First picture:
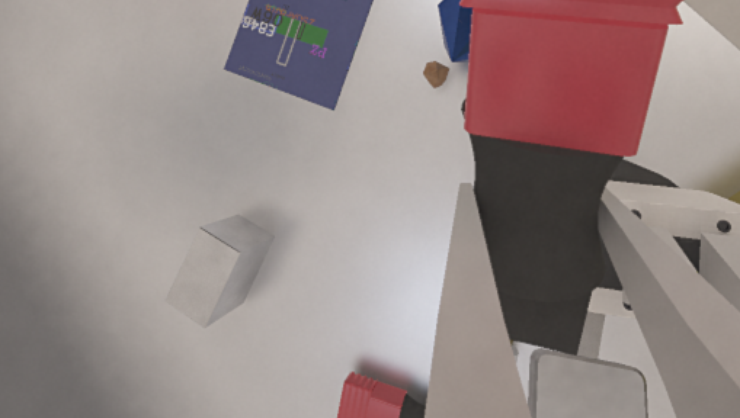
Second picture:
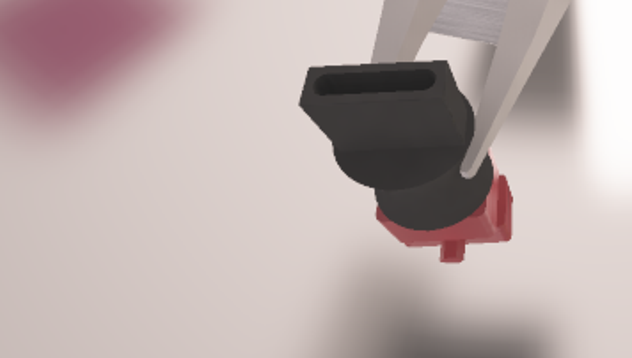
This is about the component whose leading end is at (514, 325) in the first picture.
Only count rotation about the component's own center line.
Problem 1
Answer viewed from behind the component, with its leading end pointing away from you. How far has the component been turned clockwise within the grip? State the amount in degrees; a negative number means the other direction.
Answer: 14.1

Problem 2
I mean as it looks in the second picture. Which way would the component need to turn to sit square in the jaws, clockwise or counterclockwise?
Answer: Clockwise

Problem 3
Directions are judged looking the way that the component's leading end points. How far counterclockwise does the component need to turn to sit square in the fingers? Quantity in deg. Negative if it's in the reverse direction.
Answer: 14.1

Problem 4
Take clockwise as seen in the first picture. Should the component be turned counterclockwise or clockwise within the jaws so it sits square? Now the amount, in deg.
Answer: 14.1° counterclockwise

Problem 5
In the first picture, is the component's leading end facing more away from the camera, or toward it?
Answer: Away
